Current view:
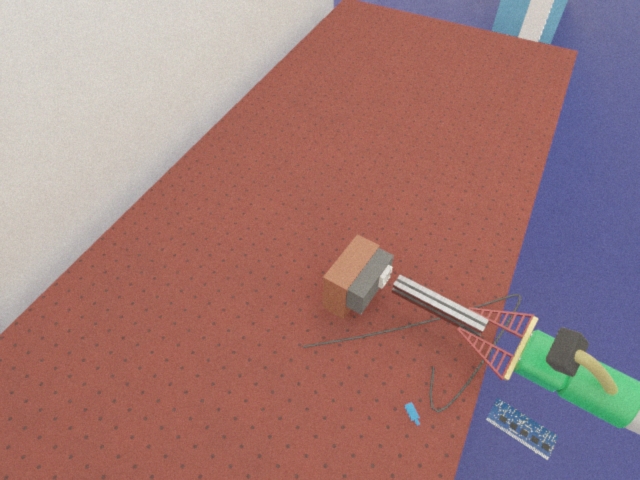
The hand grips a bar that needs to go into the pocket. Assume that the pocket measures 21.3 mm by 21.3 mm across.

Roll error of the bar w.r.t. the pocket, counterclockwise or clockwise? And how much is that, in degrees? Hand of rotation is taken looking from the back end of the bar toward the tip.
Hard to tell from this view: somewhere between 6.0° clockwise and 27.0° counterclockwise. I'd look again from closer, or from another side.

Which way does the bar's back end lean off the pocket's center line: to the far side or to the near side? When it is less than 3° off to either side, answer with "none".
none

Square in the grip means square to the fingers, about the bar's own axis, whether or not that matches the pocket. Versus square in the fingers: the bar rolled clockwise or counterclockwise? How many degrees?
Unclear from this view: somewhere between 32.0° clockwise and 1.0° counterclockwise. I'd look again from closer, or from another side.

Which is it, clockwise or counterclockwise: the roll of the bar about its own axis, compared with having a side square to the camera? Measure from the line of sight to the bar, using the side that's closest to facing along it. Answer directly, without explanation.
Clockwise

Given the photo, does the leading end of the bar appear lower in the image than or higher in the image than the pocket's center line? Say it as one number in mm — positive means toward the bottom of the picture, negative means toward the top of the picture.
2

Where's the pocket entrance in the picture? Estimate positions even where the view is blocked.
[387, 277]

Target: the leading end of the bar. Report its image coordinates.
[395, 283]

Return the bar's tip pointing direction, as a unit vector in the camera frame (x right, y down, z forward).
[-0.83, -0.43, 0.34]

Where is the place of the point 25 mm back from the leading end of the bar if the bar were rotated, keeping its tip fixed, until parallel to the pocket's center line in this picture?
[411, 291]

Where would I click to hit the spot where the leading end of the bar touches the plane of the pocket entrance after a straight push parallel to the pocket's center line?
[386, 278]
